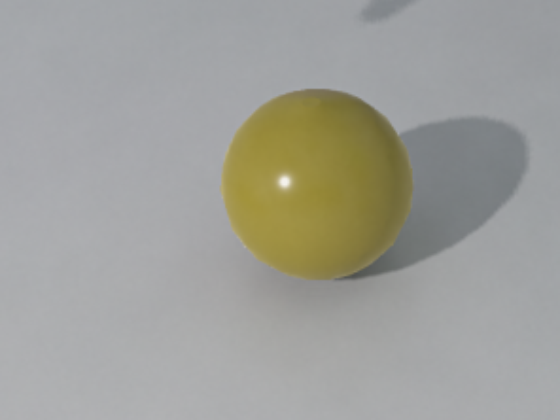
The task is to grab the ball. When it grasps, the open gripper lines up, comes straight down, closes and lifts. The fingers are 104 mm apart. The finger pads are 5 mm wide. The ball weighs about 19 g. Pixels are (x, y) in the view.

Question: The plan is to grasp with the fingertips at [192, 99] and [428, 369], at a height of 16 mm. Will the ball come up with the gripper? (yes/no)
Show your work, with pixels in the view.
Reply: Way in: clear.
The fingers overlap it by 23 mm from their tips.
Width at the pads: 37 mm
Once gripped, the pads press on it about 20° from head-on.
Weight: about 19 g
Center of mass: [318, 184], 7 mm horizontally from the middle of where it's gripped
The pads can hold that.
Answer: yes
